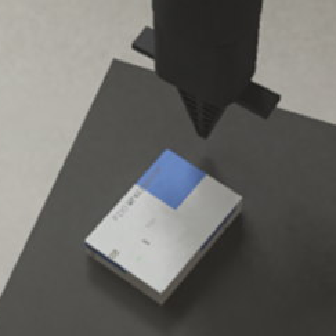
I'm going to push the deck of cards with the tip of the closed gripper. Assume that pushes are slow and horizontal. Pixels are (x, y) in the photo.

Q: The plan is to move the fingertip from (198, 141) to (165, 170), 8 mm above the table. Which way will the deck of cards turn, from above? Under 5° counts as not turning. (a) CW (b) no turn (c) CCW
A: c
